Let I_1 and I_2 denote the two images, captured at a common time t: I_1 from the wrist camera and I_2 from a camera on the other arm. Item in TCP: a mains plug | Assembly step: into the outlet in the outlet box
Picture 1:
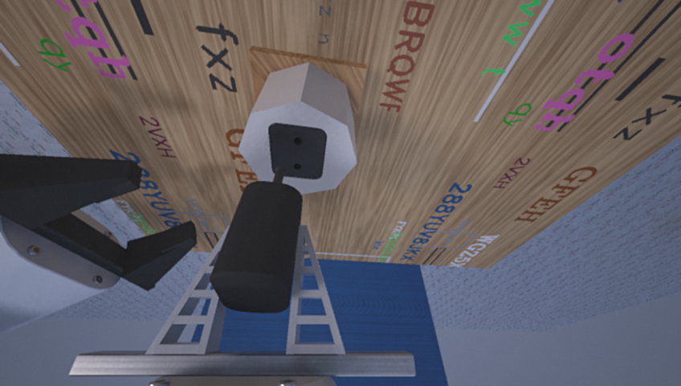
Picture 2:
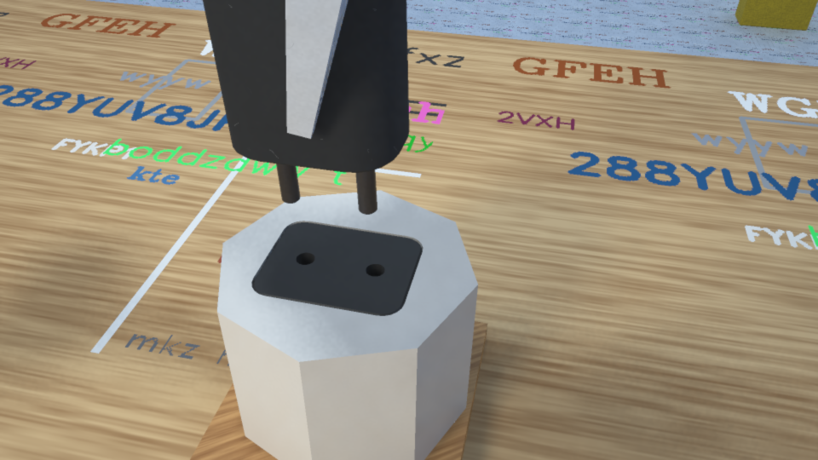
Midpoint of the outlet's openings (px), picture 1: [297, 154]
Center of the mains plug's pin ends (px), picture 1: [281, 182]
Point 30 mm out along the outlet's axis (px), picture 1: [290, 193]
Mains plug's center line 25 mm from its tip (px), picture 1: [271, 221]
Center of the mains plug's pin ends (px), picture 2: [329, 204]
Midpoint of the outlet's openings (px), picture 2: [340, 264]
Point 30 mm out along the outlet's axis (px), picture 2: [333, 166]
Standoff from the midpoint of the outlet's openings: 23.1 mm
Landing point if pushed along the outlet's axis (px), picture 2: [334, 278]
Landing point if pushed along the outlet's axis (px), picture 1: [287, 154]

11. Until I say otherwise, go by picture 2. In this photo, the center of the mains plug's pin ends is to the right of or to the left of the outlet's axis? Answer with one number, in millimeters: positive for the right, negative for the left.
-1.6

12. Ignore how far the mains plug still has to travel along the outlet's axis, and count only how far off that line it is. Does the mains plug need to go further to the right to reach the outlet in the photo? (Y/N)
Y

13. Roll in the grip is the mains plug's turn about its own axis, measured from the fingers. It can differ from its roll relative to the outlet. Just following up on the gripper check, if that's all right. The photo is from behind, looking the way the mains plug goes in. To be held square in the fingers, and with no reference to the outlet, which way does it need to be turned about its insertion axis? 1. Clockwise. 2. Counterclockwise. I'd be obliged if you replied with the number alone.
2

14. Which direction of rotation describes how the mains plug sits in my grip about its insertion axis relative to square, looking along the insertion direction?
Clockwise

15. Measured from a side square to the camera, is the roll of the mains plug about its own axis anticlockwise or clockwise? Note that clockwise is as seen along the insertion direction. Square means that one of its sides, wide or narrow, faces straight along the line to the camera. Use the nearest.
Clockwise

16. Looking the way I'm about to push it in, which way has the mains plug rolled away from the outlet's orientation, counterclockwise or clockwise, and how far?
Clockwise, 2°.

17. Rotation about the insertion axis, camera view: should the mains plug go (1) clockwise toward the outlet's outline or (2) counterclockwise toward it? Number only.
2

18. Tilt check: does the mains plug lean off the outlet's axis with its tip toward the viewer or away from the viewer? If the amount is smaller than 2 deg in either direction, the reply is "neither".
neither

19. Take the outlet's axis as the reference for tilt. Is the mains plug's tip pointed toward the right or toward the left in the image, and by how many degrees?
Toward the right, 2°

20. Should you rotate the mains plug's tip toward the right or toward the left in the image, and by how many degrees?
Toward the left, 2°

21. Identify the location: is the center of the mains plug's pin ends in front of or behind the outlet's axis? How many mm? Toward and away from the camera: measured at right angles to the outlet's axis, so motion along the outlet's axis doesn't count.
5.5 mm in front

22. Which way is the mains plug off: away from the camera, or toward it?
toward

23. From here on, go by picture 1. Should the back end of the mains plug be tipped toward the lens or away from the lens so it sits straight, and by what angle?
Away from the lens, 2°

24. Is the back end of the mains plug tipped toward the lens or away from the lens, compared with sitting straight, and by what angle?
Toward the lens, 2°
